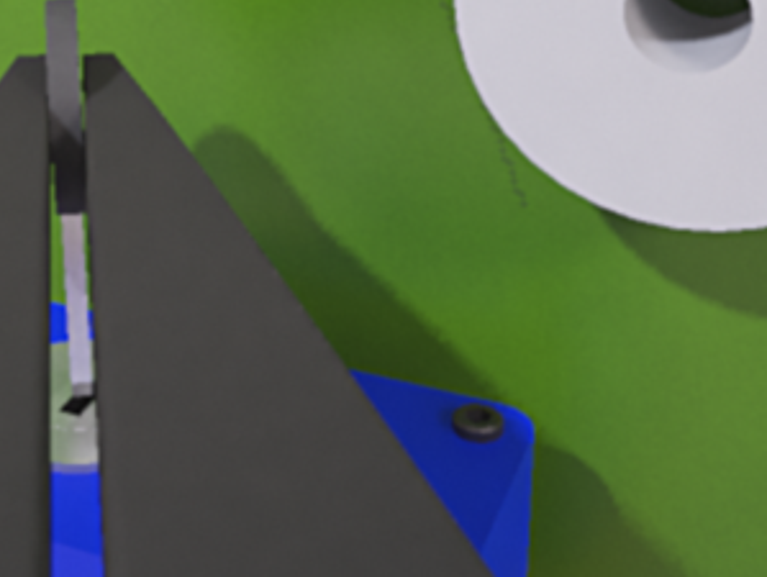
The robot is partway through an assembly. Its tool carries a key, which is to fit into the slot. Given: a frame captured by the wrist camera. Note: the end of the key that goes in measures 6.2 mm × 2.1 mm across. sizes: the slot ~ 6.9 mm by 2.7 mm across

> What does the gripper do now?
Twist the key 29 degrees clockwise, as seen from its tail end. Then slide it straight in.
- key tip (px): [82, 390]
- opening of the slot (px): [83, 398]
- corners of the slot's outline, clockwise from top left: [86, 379], [108, 384], [79, 417], [57, 411]
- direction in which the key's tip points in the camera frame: [0.05, 0.94, 0.32]
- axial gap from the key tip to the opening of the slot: 1.0 mm
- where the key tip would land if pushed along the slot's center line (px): [82, 398]
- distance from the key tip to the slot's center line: 0.2 mm
